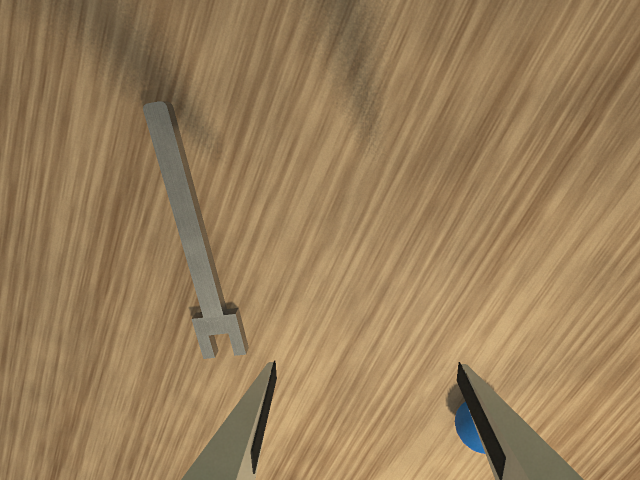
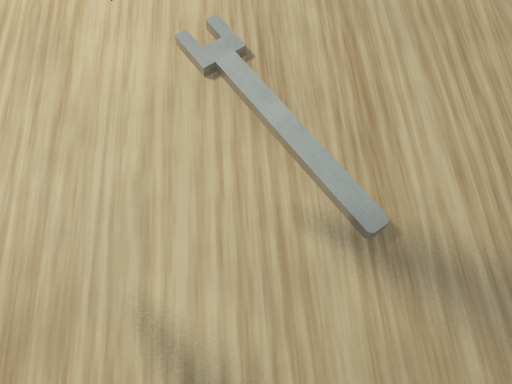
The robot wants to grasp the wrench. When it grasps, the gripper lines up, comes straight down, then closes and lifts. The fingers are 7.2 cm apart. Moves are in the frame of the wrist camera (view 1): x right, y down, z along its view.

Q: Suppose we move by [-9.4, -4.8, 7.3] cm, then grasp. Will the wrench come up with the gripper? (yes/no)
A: no
